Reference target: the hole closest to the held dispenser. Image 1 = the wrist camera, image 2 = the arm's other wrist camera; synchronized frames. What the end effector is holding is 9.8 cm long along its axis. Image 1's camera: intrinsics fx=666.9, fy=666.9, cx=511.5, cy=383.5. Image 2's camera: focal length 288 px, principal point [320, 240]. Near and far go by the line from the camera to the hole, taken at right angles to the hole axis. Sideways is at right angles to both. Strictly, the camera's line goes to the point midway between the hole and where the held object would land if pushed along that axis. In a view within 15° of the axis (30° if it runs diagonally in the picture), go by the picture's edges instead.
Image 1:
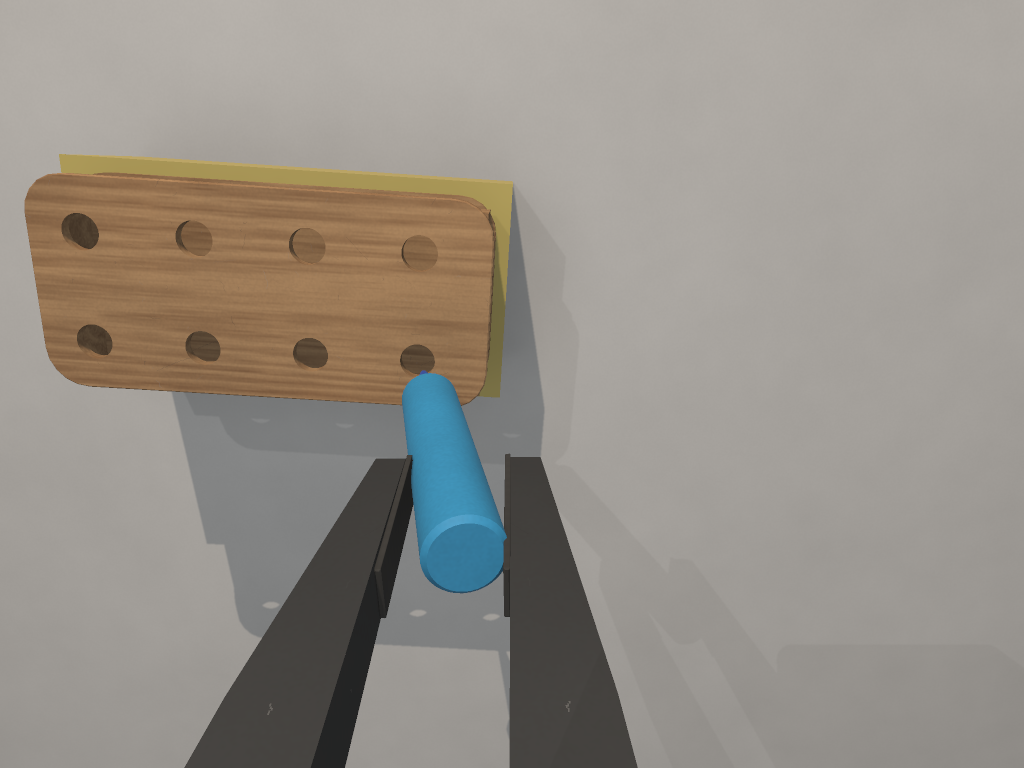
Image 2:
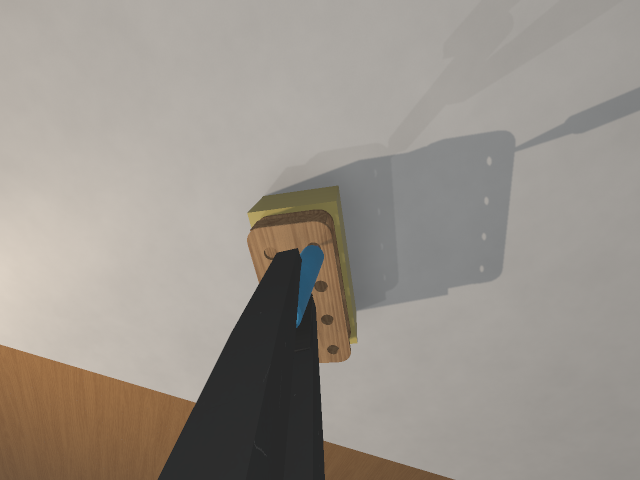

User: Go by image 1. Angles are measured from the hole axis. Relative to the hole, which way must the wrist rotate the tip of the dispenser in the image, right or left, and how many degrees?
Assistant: Right, 10 degrees
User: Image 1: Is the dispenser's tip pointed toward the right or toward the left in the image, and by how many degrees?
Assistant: Toward the left, 10°
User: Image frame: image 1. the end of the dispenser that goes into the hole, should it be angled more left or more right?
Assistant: right
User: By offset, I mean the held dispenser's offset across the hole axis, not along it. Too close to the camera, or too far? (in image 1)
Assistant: Too far.
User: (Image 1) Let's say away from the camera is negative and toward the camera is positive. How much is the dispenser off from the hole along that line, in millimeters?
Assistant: -2.1 mm
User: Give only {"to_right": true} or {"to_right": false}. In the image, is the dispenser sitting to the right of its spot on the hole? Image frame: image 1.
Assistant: {"to_right": true}
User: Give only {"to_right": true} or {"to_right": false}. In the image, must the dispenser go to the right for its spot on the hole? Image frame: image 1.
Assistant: {"to_right": false}
